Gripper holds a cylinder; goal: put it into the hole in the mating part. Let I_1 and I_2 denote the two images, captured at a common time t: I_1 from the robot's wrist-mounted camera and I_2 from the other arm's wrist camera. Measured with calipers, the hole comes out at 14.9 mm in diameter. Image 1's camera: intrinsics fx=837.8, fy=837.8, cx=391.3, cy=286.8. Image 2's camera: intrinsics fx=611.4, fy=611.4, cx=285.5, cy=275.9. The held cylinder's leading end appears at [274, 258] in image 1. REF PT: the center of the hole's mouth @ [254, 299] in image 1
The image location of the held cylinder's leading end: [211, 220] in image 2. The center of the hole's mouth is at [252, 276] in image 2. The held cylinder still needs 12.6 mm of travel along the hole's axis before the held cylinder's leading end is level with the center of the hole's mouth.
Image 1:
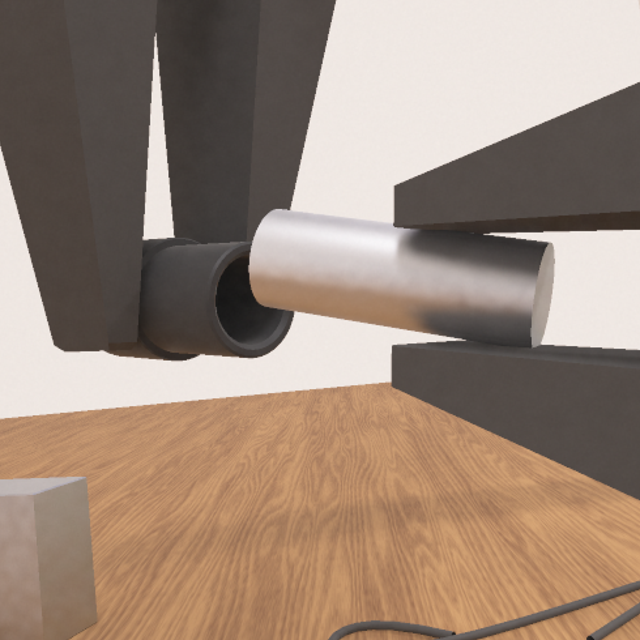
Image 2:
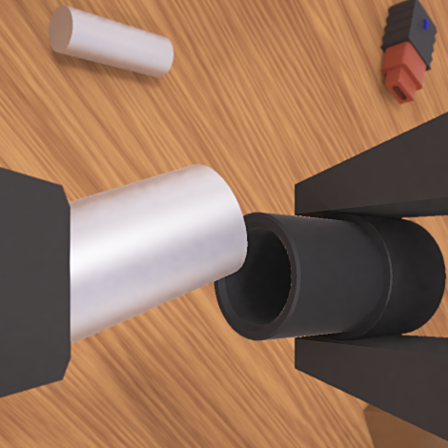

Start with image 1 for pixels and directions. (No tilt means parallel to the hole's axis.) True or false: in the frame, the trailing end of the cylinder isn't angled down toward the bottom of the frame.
False

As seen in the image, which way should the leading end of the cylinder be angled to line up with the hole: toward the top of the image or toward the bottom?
bottom

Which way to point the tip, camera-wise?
Away from the camera.

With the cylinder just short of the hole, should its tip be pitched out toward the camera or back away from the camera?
Back away from the camera

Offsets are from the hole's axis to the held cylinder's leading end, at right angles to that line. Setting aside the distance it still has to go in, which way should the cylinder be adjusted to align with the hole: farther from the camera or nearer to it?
Farther

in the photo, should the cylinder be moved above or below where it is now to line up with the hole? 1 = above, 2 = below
2

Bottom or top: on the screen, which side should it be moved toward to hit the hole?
bottom
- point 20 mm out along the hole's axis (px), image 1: [343, 300]
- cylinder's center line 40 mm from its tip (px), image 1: [540, 296]
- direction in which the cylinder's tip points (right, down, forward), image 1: [-0.93, -0.14, 0.33]
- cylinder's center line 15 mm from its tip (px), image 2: [104, 259]
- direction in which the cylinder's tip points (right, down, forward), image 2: [0.75, -0.35, 0.56]
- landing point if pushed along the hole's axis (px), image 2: [281, 225]
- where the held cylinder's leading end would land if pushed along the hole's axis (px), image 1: [220, 260]
